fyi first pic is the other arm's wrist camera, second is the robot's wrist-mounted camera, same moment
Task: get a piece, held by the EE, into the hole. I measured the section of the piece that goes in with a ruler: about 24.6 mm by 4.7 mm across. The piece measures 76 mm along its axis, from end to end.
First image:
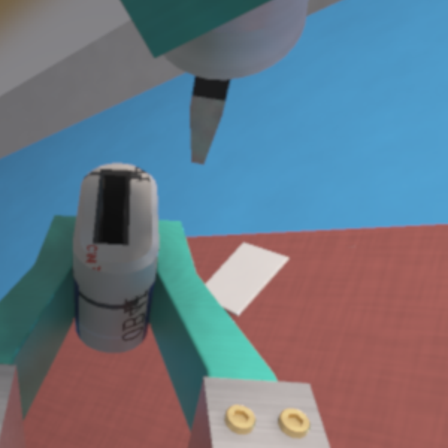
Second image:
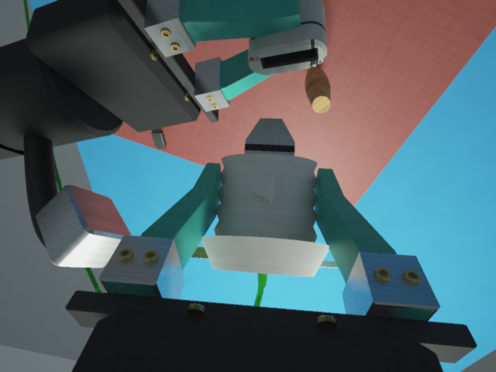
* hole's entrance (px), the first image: (113,203)
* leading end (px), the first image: (202,145)
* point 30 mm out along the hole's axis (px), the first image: (119,73)
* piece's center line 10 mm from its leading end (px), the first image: (212,93)
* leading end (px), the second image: (271,119)
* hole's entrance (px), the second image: (289,59)
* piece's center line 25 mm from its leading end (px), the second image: (268,164)
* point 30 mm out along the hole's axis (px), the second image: (289,113)
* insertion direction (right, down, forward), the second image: [0.04, -0.95, 0.30]
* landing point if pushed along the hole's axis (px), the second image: (271,83)
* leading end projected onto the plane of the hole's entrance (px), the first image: (185,241)

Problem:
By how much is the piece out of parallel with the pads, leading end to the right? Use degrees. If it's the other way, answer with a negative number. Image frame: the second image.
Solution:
0

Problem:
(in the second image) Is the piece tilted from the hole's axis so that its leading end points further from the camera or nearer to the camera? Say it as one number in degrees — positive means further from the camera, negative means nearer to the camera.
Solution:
-1

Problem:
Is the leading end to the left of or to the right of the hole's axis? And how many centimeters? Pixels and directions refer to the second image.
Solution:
0.9 cm left

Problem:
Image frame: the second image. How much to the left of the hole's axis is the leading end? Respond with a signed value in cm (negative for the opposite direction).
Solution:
0.9

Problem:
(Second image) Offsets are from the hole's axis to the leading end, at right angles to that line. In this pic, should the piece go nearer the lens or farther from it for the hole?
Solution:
Nearer

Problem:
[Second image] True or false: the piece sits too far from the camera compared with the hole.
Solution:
True

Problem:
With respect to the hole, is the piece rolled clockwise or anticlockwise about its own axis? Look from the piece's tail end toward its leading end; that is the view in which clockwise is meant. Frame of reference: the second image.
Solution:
clockwise

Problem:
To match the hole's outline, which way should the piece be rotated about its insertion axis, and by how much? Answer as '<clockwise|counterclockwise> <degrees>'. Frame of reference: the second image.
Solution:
counterclockwise 13

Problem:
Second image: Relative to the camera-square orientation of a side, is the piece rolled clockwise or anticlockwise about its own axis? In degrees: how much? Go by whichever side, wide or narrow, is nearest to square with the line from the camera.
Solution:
0°

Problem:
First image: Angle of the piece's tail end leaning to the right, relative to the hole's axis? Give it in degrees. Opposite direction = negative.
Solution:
1

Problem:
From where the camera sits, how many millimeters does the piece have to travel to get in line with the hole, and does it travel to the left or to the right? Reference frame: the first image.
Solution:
16 mm, to the left

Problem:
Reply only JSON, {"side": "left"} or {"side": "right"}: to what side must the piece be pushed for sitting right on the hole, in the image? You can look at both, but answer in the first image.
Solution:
{"side": "left"}
